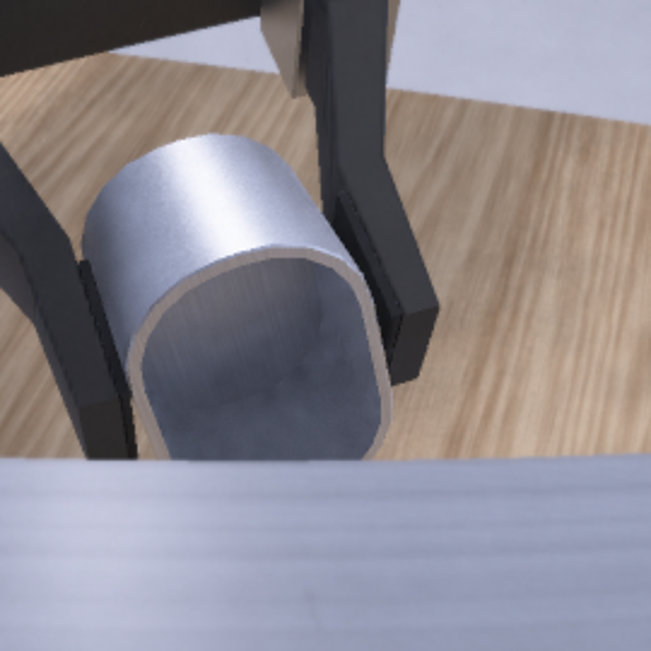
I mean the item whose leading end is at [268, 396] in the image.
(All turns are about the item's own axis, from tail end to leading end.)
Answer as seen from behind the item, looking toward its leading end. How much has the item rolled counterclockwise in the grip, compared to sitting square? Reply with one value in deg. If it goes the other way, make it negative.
-7
